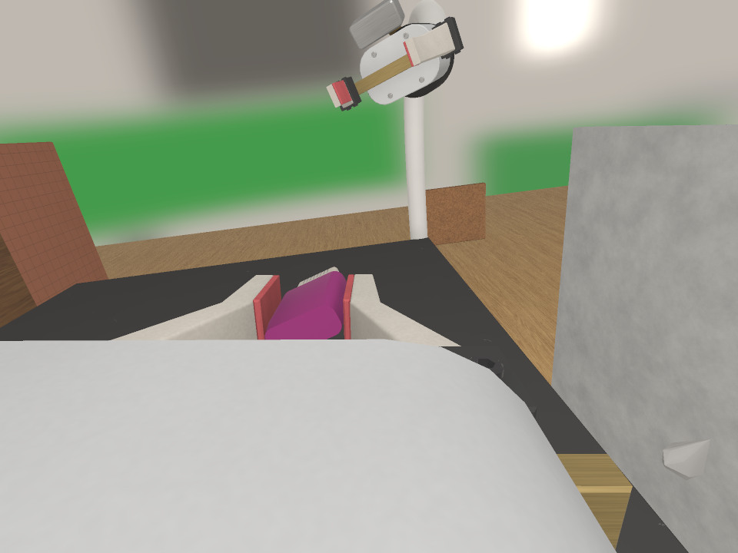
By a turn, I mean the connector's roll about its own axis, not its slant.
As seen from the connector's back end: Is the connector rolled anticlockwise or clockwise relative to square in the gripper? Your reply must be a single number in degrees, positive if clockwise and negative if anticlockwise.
-25
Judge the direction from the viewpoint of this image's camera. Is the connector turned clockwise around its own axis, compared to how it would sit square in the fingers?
No
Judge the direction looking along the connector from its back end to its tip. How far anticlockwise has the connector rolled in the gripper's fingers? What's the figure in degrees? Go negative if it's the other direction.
25
